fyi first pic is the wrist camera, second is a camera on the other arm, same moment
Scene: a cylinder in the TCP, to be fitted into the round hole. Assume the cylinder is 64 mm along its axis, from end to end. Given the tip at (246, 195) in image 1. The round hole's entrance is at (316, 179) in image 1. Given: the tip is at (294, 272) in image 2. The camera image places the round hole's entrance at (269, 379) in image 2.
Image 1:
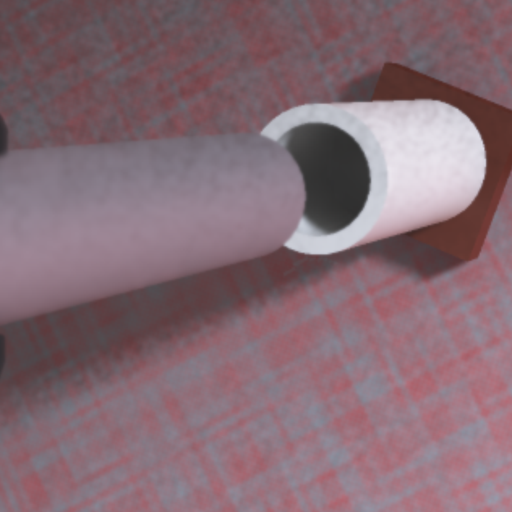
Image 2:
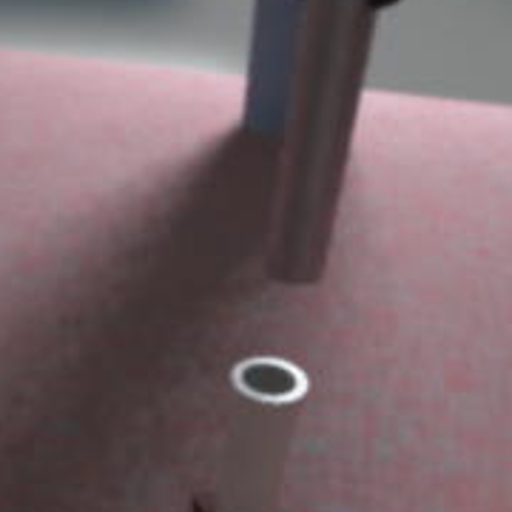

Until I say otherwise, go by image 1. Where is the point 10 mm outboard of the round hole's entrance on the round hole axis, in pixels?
(280, 185)

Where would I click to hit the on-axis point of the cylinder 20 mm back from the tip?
(145, 212)

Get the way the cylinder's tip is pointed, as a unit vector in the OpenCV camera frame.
[0.23, 0.01, 0.97]

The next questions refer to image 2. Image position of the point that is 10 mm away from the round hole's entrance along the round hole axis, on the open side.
(276, 338)

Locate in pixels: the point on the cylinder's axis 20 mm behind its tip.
(312, 167)

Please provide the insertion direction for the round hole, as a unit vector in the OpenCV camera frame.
[-0.06, 0.82, 0.57]

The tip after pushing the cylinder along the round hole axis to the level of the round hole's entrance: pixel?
(275, 374)

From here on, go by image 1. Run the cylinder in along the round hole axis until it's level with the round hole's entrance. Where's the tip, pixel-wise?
(337, 180)

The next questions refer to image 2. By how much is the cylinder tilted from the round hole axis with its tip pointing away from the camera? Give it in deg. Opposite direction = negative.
0

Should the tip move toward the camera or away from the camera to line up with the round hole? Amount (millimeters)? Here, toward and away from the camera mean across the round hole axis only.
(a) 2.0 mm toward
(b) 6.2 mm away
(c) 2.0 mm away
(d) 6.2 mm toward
a

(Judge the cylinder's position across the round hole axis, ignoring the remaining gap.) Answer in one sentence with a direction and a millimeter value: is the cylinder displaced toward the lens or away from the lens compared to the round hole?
It is displaced 2.0 mm away from the lens.

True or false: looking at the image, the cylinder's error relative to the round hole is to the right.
True

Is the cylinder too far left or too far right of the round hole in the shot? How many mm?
Right, 1.2 mm

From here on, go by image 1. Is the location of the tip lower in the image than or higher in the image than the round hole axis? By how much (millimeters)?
0.4 mm lower

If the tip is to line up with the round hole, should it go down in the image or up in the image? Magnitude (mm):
0.4 mm up
